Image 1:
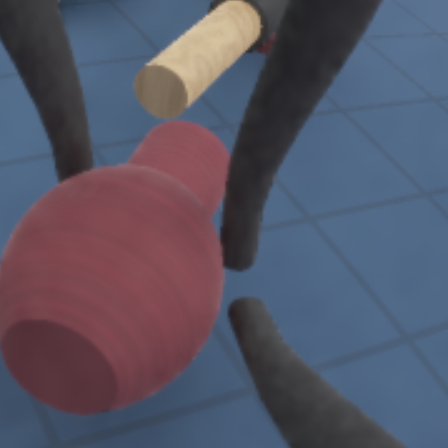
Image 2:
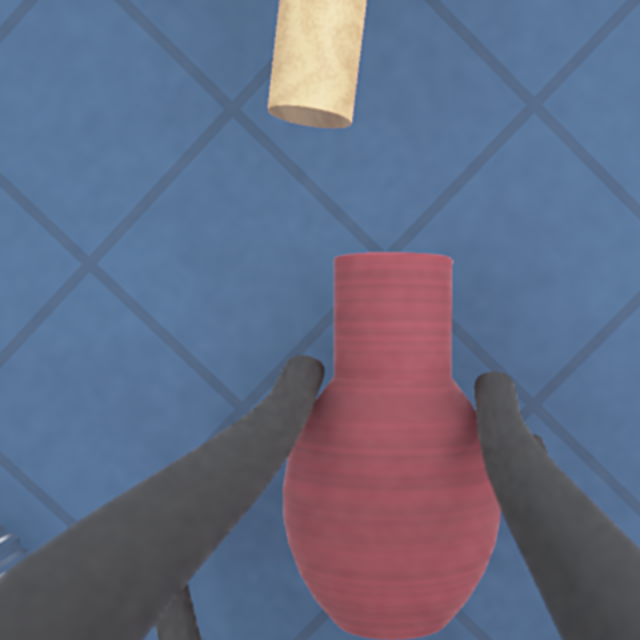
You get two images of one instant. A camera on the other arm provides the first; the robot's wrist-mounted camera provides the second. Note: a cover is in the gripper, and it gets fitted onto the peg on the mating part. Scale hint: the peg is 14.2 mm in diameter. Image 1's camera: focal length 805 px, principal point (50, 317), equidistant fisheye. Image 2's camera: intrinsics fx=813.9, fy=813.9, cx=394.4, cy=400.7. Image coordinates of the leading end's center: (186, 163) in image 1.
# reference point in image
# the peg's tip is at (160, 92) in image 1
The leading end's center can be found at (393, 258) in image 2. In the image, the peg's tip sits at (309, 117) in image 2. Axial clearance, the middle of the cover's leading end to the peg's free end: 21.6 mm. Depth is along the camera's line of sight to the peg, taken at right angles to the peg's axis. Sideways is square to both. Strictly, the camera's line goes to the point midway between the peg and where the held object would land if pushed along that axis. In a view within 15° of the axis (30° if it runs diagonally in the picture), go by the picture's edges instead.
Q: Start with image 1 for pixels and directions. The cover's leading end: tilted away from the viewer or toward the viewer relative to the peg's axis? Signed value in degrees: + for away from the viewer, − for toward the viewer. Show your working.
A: Leading end at (186, 163)
50 mm back along its center line: (93, 312)
If it were straight, that would be at (60, 302)
The difference has a component of 14.3 px toward the viewer
At about 3.67 px/mm, that's 14.3 / 3.67 = 3.9 mm
Its tail end leans asin(3.9 / 50) = 4° that way, so its leading end points away from the viewer
So: +4

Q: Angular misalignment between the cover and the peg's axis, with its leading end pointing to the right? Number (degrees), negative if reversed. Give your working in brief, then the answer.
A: Leading end at (186, 163)
50 mm back along its center line: (93, 312)
If it were straight, that would be at (60, 302)
The difference has a component of 29.0 px to the right
At about 5.91 px/mm, that's 29.0 / 5.91 = 4.9 mm
Its tail end leans asin(4.9 / 50) = 6° that way, so its leading end points to the left
So: -6

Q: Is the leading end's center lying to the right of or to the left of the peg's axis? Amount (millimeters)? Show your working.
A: Leading end at (186, 163), peg at (160, 92)
Gap along the axis ≈ 21.6 mm
Pushed straight on, it lands at (225, 120)
Its miss has a component of 65.2 px to the right
Scale that way ≈ 4.27 px/mm
Offset = 65.2 / 4.27 = 15.3 mm
So: right, 15.3 mm
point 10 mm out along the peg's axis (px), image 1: (141, 109)
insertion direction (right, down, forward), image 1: [0.54, -0.60, 0.59]
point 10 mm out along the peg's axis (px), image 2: (303, 176)
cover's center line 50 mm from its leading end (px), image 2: (391, 541)
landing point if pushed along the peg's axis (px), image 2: (409, 131)
